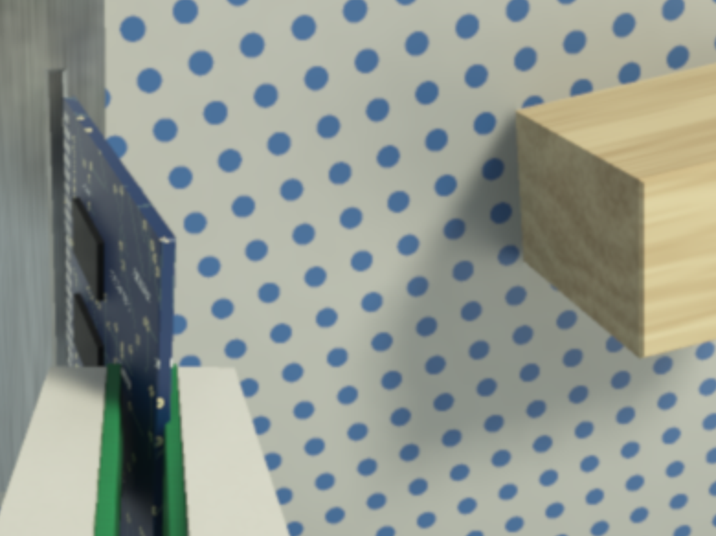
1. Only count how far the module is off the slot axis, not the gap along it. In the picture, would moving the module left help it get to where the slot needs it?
Yes

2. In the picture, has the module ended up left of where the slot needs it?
No

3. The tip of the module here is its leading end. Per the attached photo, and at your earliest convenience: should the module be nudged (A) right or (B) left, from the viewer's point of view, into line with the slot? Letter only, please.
B

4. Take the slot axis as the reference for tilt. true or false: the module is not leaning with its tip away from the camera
true

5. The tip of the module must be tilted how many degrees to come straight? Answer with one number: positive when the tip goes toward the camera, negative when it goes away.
-3°

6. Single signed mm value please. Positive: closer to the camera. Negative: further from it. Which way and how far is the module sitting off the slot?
0.7

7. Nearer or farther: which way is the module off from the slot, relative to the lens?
Nearer

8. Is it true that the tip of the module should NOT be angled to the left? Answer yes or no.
yes
